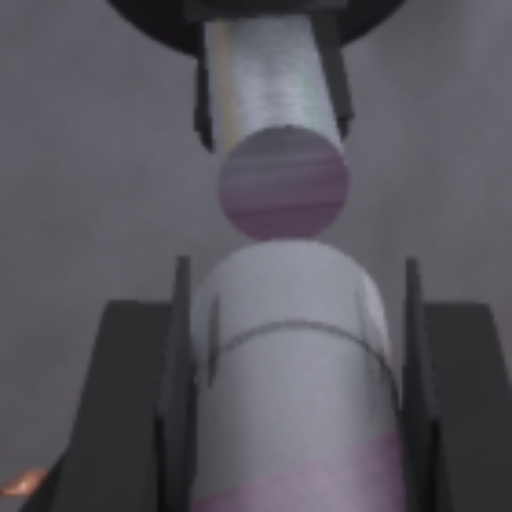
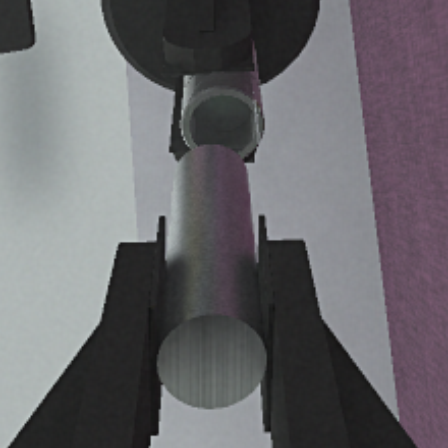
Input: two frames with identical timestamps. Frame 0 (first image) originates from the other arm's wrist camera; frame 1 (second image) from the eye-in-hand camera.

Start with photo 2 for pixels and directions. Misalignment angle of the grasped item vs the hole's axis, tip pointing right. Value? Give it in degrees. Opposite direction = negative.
0
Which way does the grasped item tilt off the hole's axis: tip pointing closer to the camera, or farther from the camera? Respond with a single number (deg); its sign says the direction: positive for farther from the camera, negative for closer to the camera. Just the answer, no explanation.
3
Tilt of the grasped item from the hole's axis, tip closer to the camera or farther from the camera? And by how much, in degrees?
Farther, 3°
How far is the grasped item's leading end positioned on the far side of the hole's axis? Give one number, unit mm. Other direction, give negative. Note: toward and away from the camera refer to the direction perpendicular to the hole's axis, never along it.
0.7
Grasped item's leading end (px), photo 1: (283, 185)
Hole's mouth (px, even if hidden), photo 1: (286, 321)
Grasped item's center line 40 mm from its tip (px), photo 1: (256, 25)
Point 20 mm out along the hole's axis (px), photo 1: (277, 201)
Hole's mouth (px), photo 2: (222, 126)
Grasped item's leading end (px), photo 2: (211, 178)
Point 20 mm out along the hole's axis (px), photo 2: (223, 177)
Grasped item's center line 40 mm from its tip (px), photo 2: (212, 327)
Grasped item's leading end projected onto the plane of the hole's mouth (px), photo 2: (211, 129)
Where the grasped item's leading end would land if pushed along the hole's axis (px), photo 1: (292, 298)
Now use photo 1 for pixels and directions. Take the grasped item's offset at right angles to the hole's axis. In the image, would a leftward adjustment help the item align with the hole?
Yes
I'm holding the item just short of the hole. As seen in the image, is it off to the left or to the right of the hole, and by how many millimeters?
To the right, 0.7 mm
